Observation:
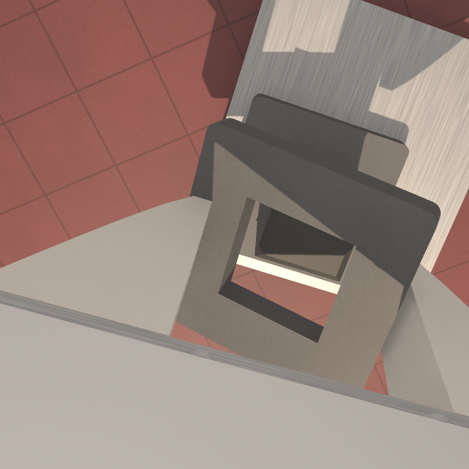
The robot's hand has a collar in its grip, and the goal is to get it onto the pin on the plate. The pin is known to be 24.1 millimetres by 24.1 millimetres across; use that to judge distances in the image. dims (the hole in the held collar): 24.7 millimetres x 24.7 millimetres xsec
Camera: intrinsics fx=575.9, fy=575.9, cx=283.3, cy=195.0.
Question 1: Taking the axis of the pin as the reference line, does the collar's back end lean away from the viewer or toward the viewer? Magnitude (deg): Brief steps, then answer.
Leading end at (293, 259)
10 mm back along its center line: (277, 277)
If it were straight, that would be at (295, 278)
The difference has a component of 2.3 px toward the viewer
At about 4.45 px/mm, that's 2.3 / 4.45 = 0.5 mm
Its back end leans asin(0.5 / 10) = 3° that way, so its leading end points away from the viewer
So: toward, 3 degrees
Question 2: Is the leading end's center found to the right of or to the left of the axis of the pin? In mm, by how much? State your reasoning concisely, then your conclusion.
Leading end at (293, 259), pin at (313, 231)
Gap along the axis ≈ 21.8 mm
Pushed straight on, it lands at (290, 225)
Its miss has a component of 21.5 px to the left
Scale that way ≈ 3.88 px/mm
Offset = 21.5 / 3.88 = 5.5 mm
So: left, 5.5 mm
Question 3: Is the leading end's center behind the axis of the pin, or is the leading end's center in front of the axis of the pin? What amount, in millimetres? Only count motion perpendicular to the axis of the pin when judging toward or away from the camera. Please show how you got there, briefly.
Leading end at (293, 259), pin at (313, 231)
Gap along the axis ≈ 21.8 mm
Pushed straight on, it lands at (290, 225)
Its miss has a component of 9.5 px toward the viewer
Scale that way ≈ 3.64 px/mm
Offset = 9.5 / 3.64 = 2.6 mm
So: in front, 2.6 mm
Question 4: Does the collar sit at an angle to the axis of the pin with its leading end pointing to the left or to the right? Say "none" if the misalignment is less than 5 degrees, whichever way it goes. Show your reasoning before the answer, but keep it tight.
Leading end at (293, 259)
10 mm back along its center line: (277, 277)
If it were straight, that would be at (295, 278)
The difference has a component of 17.9 px to the left
At about 4.88 px/mm, that's 17.9 / 4.88 = 3.7 mm
Its back end leans asin(3.7 / 10) = 22° that way, so its leading end points to the right
So: right
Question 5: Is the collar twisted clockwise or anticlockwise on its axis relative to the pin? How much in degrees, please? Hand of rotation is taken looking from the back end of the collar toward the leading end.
anticlockwise, 1 degree
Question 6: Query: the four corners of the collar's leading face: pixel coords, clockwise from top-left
(224, 114), (445, 206), (358, 395), (174, 300)
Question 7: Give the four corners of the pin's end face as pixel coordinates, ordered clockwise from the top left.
(289, 184), (363, 208), (336, 276), (264, 254)
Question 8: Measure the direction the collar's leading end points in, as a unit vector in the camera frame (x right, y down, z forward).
[0.35, -0.28, 0.89]
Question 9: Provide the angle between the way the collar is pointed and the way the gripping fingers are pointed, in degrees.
21 degrees
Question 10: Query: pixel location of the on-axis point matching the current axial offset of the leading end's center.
(319, 266)
